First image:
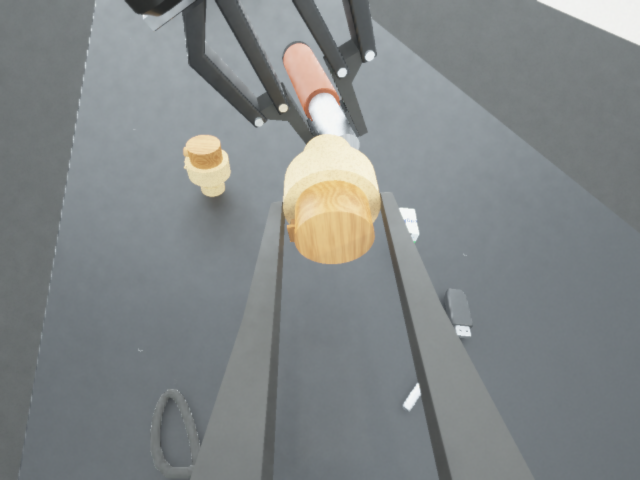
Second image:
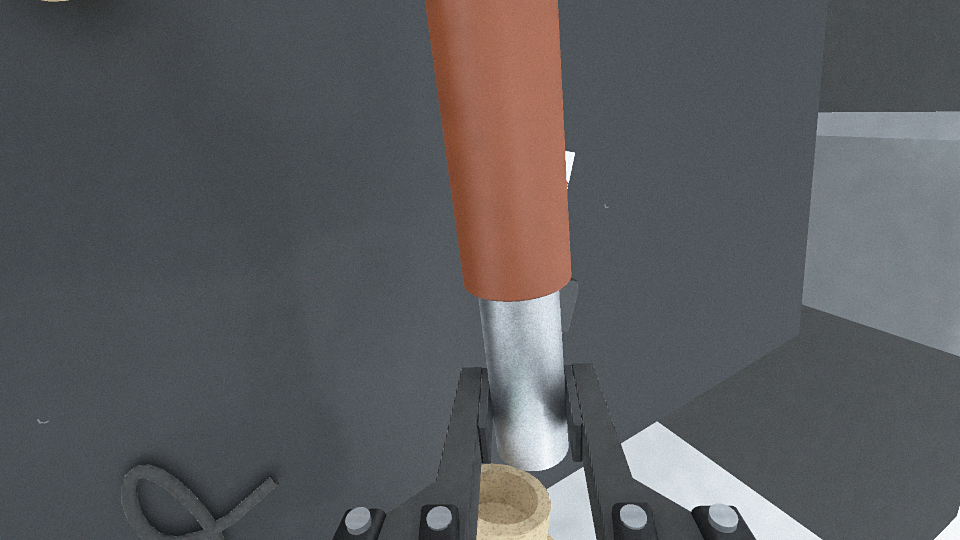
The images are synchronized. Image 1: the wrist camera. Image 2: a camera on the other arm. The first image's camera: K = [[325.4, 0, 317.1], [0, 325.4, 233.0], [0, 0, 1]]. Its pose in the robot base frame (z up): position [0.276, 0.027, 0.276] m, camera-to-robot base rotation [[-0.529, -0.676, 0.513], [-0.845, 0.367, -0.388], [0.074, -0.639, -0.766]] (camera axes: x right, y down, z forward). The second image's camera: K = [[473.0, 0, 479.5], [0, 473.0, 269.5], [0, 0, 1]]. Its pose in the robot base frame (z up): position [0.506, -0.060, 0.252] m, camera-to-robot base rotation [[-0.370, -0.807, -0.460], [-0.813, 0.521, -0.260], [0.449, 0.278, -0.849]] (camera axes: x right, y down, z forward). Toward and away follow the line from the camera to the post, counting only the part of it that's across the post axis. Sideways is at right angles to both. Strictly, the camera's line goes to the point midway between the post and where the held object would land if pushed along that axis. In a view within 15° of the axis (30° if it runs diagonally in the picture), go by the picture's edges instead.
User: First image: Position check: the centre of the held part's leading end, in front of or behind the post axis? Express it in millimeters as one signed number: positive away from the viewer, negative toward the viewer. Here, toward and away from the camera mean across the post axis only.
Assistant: -8.4

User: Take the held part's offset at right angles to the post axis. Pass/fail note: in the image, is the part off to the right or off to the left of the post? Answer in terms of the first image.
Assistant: Off to the left

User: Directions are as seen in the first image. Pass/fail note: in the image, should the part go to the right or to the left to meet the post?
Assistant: To the right

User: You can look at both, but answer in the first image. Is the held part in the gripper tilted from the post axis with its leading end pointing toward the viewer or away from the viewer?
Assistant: away

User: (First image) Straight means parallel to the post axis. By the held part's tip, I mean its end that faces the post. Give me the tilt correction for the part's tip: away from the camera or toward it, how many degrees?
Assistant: Toward the camera, 7.5°

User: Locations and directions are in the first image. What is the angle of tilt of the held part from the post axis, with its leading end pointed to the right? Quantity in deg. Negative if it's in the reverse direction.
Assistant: +10.9

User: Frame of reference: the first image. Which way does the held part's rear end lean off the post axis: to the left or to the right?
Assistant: left
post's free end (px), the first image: [343, 148]
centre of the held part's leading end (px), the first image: [327, 155]
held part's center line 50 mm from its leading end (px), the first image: [332, 218]
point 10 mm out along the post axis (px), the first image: [349, 158]
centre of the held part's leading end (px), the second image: [499, 495]
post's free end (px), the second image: [532, 444]
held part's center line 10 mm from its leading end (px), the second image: [496, 527]
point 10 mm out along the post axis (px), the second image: [535, 472]
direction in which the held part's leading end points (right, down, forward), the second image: [0.08, -0.97, -0.23]
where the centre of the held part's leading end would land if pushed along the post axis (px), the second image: [496, 470]
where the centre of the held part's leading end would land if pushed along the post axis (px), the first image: [323, 146]

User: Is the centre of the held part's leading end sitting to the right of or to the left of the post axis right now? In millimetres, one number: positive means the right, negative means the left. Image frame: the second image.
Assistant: -10.4

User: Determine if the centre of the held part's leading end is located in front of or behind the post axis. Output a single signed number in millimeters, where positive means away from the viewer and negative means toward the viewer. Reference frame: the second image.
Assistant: -8.2

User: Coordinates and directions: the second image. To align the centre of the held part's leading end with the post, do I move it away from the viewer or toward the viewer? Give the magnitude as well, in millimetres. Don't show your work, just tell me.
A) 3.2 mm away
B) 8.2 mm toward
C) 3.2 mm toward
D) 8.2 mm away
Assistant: D
